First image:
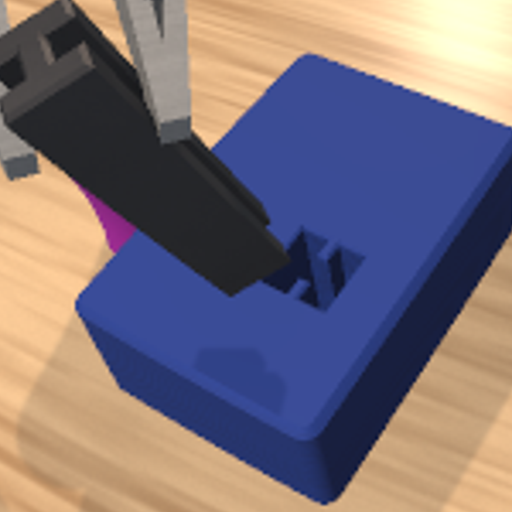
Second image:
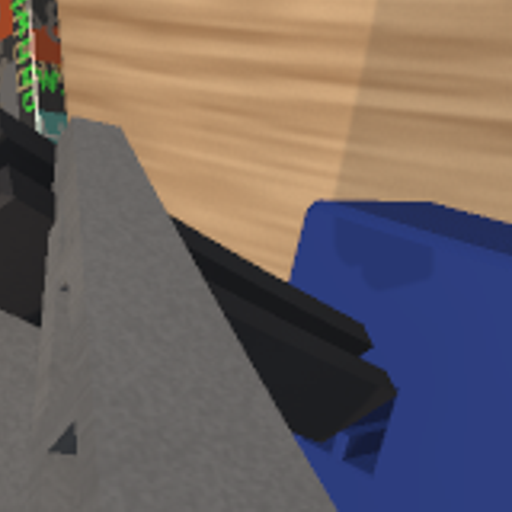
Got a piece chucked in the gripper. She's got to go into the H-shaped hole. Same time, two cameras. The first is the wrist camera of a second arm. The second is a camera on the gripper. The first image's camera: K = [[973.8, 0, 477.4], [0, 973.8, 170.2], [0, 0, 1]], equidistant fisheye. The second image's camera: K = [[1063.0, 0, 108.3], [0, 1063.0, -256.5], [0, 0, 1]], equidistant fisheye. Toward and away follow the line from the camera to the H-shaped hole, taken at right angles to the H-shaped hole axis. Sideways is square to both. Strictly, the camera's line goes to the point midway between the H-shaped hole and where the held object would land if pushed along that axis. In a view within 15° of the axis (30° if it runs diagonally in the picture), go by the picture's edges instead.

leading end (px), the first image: (248, 251)
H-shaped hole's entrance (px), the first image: (313, 267)
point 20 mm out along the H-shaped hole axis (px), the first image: (298, 193)
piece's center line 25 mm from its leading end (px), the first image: (185, 196)
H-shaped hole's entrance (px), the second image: (346, 416)
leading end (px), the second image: (345, 384)
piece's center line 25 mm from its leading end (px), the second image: (231, 332)
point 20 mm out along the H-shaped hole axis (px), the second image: (245, 433)
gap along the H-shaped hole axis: 10.6 mm
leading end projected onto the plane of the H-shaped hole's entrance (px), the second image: (395, 376)
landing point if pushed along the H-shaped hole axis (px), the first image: (258, 288)
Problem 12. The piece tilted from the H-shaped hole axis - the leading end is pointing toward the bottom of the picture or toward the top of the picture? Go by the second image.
down
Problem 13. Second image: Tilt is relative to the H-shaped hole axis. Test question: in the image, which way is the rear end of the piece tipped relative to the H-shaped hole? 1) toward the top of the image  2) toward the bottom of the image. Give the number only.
1
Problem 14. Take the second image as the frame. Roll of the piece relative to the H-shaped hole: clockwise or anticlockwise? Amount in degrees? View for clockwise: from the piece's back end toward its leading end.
34° clockwise
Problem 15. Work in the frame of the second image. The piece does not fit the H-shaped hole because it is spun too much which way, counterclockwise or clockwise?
clockwise
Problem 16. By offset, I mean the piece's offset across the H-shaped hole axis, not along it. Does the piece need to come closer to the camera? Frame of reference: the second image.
No.
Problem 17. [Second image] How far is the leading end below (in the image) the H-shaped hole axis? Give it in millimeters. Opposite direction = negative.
-4.4
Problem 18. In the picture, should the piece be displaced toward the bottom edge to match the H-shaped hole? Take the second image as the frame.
Yes
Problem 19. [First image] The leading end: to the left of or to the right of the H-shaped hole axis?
left
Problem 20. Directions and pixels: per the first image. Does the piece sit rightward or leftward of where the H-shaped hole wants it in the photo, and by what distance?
Leftward, 10.3 mm
